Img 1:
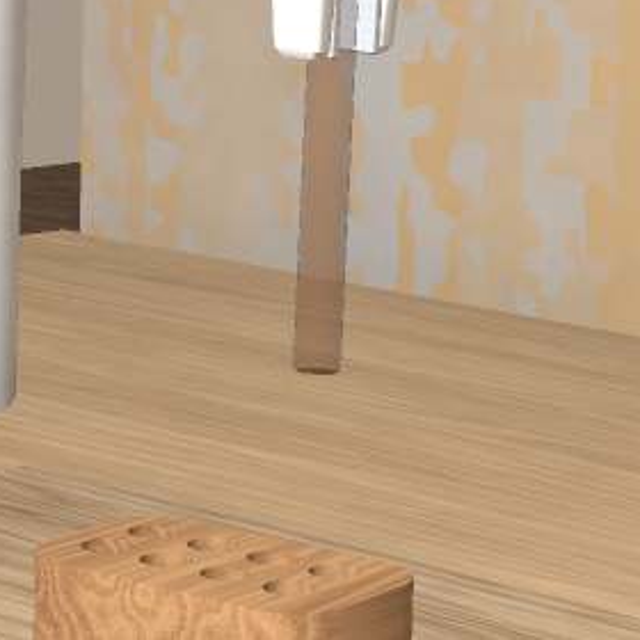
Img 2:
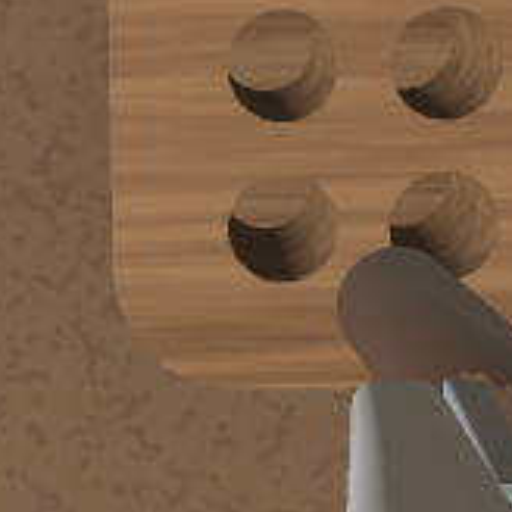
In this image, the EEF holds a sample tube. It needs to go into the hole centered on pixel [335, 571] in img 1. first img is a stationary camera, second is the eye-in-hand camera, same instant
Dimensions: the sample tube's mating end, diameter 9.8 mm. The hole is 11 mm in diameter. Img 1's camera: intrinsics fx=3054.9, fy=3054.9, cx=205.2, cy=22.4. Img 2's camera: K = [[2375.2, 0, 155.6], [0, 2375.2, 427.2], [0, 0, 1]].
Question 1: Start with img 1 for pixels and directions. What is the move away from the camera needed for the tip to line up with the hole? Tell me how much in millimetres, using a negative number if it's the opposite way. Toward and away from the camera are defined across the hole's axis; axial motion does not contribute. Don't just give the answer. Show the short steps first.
Tip at [316, 371], hole at [335, 571]
Gap along the axis ≈ 43.6 mm
Pushed straight in, it lands at [311, 581]
Its miss has a component of 10.3 px closer to the camera
Scale that way ≈ 1.32 px/mm
Offset = 10.3 / 1.32 = 7.8 mm
Final answer: +7.8
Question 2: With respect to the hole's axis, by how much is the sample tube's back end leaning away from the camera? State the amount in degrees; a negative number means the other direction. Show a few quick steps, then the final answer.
If it were straight, the sample tube would be seen about 78° from end-on
It's seen about 81° from end-on
Its back end leans 81 - 78 = 3° farther from the camera, so its tip points closer to the camera
Final answer: +3
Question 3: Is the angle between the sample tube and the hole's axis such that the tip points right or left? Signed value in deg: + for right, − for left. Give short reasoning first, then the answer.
Tip at [316, 371]
50 mm back along its center line: [328, 125]
If it were straight, that would be at [322, 126]
The difference has a component of 5.8 px right
At about 4.96 px/mm, that's 5.8 / 4.96 = 1.2 mm
Its back end leans asin(1.2 / 50) = 1° that way, so its tip points left
Final answer: -1
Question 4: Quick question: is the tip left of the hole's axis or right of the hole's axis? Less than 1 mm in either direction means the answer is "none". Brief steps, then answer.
Tip at [316, 371], hole at [335, 571]
Gap along the axis ≈ 43.6 mm
Pushed straight in, it lands at [311, 581]
Its miss has a component of 23.1 px left
Scale that way ≈ 4.87 px/mm
Offset = 23.1 / 4.87 = 4.7 mm
Final answer: Left
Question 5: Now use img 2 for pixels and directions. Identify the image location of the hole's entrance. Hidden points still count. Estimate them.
[444, 226]
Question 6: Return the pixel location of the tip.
[394, 304]
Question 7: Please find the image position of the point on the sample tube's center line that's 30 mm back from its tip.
[457, 371]
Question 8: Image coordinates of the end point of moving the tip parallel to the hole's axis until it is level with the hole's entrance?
[353, 233]
